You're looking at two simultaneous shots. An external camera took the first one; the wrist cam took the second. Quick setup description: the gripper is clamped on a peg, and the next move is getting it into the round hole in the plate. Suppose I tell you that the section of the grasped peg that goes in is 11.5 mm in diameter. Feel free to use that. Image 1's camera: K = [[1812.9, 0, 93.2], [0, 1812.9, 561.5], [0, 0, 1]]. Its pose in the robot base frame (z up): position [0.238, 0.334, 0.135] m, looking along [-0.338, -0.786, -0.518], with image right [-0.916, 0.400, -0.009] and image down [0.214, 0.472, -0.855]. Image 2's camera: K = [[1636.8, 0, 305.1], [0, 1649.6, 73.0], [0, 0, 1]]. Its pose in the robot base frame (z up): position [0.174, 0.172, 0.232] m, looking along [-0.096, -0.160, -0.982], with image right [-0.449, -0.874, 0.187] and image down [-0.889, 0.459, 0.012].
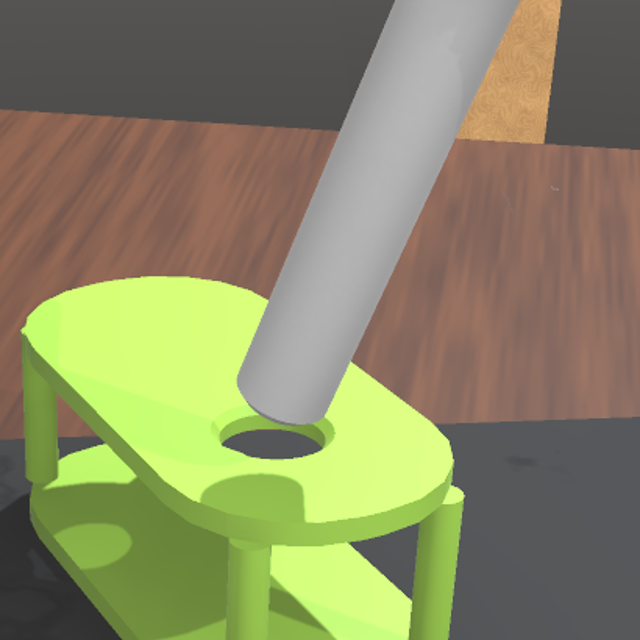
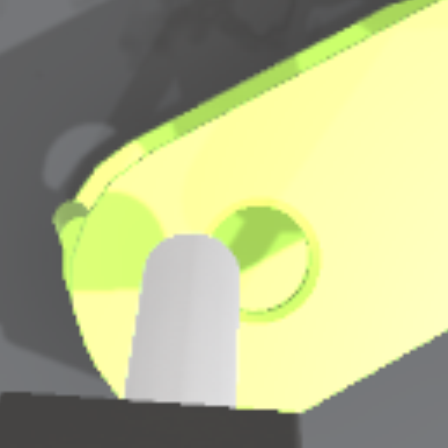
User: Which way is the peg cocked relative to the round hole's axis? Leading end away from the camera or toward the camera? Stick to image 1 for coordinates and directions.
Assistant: Away
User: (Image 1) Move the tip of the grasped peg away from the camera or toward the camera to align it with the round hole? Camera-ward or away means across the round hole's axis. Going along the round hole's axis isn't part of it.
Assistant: Away
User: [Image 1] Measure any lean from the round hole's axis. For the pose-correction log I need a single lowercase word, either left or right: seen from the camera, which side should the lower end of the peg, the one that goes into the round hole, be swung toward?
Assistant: right
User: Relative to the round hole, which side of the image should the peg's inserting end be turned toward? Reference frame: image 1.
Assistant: Right
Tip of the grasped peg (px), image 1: (278, 402)
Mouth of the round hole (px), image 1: (272, 430)
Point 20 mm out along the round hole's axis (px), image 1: (279, 281)
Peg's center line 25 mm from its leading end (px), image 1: (356, 226)
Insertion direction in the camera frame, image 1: [0.01, 0.86, 0.52]
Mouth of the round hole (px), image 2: (259, 260)
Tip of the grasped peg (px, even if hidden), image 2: (192, 272)
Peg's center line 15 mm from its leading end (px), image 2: (186, 330)
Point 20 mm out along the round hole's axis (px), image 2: (287, 282)
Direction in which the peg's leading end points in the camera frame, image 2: [-0.02, -0.31, 0.95]
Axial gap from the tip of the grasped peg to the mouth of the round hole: 8.6 mm
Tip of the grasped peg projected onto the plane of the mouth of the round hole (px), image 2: (183, 263)
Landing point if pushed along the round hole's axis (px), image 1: (275, 465)
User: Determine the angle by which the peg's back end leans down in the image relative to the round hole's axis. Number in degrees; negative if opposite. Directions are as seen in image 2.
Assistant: 17
